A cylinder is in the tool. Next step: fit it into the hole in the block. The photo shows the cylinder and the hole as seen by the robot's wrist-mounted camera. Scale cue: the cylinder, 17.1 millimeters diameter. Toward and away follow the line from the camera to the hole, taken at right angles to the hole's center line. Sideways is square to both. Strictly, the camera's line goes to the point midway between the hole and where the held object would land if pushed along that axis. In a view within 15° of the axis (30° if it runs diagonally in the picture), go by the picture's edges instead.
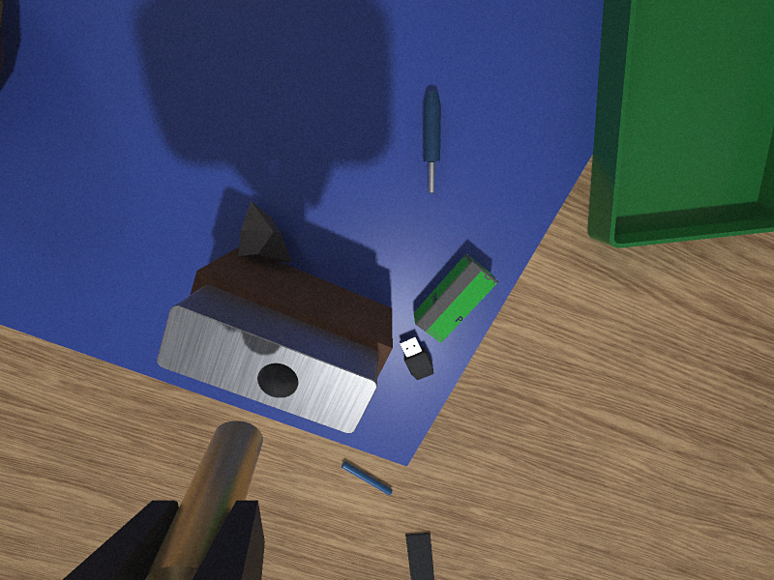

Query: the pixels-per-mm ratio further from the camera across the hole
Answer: 1.8
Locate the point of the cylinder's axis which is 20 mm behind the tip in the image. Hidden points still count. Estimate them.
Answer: [220, 485]
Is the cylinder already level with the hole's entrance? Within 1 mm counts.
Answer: No
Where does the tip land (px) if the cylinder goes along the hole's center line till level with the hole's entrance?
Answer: [272, 376]
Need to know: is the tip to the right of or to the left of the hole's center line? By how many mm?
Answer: 3.3 mm left
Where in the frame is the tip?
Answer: [240, 434]
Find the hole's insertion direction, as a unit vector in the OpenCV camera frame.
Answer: [0.00, -0.33, 0.94]
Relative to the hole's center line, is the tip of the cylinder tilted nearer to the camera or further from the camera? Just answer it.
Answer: Nearer
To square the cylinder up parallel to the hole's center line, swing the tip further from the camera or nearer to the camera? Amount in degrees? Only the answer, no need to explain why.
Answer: 3° further
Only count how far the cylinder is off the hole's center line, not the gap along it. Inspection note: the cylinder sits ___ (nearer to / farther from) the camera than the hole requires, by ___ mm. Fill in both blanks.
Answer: Nearer to, 1.0 mm
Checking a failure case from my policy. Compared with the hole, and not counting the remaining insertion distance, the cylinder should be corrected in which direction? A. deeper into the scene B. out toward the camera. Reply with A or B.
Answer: A
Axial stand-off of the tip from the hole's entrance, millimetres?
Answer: 36.9 mm
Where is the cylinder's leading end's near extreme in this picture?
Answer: [246, 422]
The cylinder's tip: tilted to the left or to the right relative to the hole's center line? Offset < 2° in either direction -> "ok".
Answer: Left
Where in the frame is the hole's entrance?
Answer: [277, 380]
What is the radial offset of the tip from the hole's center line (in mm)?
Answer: 3.4
